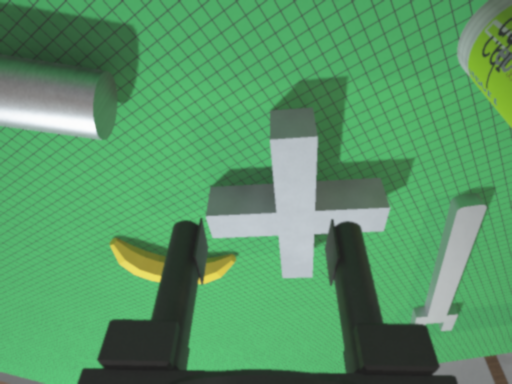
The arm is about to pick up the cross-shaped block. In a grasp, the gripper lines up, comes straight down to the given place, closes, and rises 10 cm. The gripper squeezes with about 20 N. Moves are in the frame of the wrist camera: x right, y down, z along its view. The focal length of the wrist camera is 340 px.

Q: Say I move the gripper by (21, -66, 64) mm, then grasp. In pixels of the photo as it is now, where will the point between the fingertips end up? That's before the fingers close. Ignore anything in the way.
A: (296, 116)

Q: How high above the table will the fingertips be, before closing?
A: 9 mm

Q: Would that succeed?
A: Yes

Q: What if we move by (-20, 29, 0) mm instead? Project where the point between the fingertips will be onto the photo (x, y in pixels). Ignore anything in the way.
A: (220, 298)

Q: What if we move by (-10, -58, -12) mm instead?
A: (243, 94)

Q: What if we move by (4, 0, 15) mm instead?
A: (273, 230)

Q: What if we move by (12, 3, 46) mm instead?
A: (284, 229)

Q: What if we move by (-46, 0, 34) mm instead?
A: (179, 225)

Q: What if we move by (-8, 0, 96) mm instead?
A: (251, 217)

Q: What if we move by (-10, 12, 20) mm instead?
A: (245, 252)

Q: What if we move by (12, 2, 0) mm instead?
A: (293, 238)
